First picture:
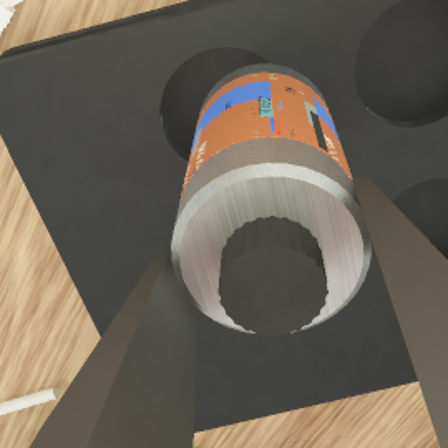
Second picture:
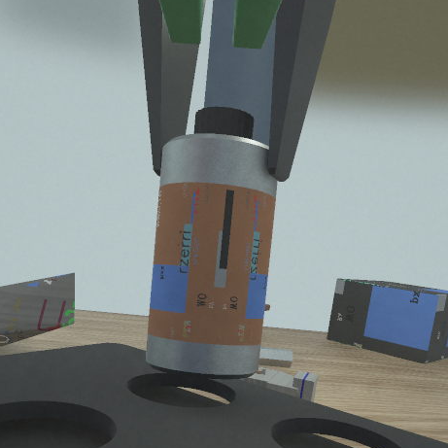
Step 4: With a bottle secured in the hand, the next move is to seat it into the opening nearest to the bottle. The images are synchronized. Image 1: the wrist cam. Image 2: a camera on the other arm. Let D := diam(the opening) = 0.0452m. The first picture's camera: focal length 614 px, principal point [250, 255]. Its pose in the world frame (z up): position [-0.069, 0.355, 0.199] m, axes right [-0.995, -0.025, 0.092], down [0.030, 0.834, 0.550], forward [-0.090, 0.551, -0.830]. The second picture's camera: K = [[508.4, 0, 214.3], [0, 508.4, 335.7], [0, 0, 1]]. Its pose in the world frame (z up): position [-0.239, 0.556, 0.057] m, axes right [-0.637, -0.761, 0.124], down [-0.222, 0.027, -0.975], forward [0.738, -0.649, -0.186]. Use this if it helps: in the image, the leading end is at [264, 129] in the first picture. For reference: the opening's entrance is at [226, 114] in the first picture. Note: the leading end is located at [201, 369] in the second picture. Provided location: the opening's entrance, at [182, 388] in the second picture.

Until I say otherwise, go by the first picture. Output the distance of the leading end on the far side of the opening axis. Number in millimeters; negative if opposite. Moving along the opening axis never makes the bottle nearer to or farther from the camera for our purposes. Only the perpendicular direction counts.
3.7
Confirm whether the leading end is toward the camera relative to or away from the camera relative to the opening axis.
away
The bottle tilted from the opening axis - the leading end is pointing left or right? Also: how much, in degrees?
5° right
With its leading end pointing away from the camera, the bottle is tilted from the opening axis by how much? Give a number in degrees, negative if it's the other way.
3
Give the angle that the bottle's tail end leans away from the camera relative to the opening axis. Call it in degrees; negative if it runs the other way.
-3
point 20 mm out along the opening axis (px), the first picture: [230, 136]
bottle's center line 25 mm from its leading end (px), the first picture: [265, 158]
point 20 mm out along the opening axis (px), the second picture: [187, 341]
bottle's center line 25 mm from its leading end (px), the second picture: [207, 304]
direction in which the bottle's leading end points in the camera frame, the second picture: [-0.09, 0.99, 0.09]
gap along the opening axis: 11.7 mm
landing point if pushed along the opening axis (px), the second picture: [197, 397]
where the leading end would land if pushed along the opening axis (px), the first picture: [260, 116]
